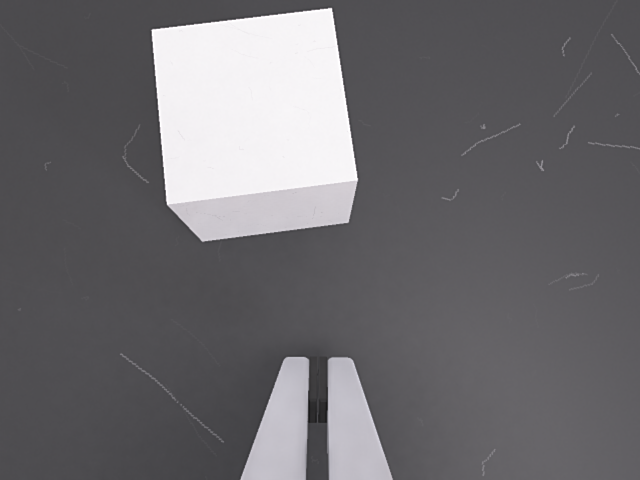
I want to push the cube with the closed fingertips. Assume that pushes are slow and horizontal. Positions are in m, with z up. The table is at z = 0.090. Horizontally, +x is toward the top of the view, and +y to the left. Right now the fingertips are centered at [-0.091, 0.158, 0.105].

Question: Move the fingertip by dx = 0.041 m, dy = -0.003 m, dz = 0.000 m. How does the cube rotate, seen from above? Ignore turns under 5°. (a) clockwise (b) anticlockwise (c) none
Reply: b
